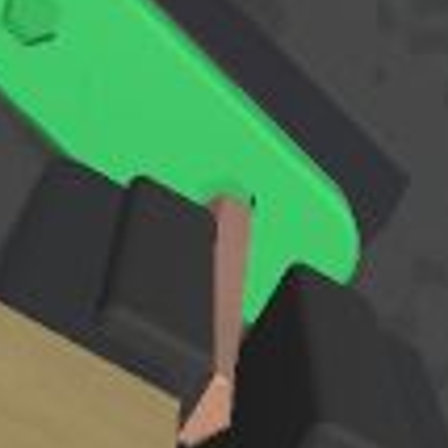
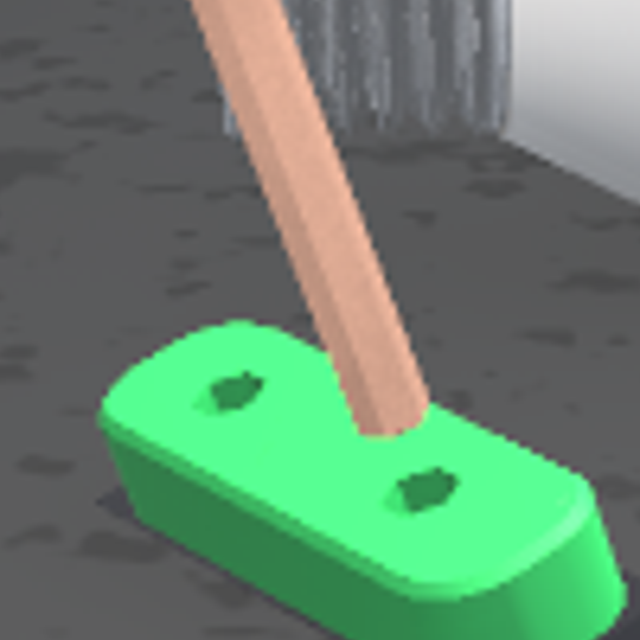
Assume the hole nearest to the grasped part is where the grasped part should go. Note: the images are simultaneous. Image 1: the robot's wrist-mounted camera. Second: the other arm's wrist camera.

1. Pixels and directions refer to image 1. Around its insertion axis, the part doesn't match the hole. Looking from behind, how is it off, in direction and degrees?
Counter-clockwise by 15°

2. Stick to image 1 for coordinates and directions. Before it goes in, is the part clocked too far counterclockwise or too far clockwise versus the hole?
counterclockwise

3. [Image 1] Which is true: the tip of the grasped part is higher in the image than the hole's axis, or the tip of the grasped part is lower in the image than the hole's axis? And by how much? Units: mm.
0.0 mm

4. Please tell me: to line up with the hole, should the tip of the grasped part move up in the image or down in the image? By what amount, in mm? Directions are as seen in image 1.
0.0 mm

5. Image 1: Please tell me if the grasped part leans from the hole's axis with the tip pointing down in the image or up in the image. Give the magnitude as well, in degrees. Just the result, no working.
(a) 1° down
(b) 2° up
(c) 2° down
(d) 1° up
c

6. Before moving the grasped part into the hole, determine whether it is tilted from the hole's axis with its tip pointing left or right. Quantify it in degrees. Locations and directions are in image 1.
Right, 2°
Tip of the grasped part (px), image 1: (225, 220)
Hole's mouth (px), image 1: (225, 206)
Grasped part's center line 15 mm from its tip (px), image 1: (218, 253)
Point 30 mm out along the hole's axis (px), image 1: (222, 287)
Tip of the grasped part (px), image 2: (395, 422)
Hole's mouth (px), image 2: (420, 492)
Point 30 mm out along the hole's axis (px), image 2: (294, 143)
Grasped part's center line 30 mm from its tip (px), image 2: (258, 61)
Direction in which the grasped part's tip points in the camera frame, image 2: [0.29, 0.86, 0.43]
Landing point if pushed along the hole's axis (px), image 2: (421, 491)
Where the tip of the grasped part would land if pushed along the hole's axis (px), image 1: (225, 205)
